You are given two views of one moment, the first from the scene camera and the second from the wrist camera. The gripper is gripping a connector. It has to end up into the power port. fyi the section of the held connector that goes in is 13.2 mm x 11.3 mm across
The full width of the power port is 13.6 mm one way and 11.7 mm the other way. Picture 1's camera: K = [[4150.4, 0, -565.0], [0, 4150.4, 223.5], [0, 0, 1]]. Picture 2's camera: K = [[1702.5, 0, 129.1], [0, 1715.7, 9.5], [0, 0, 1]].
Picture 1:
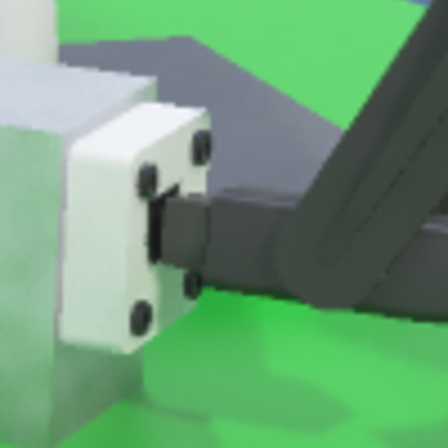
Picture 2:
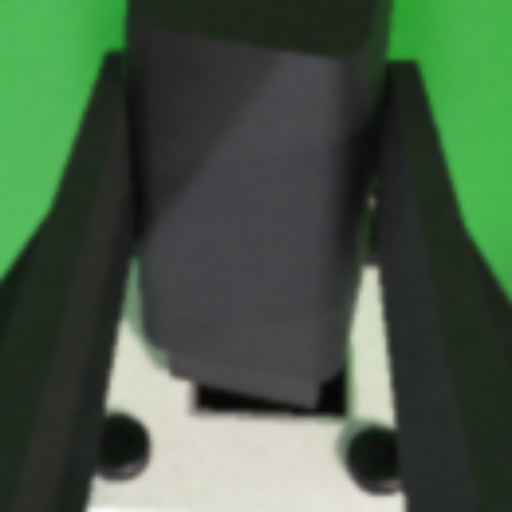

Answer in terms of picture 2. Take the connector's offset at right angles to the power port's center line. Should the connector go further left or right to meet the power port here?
right

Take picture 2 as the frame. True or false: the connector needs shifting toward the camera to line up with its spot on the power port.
True

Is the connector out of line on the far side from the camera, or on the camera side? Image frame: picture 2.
On the far side from the camera, 0.7 mm.

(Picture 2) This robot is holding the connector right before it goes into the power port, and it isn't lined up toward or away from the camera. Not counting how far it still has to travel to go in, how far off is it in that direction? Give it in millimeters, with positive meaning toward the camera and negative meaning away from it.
-0.7 mm

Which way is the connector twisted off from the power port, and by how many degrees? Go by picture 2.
Clockwise, 11°
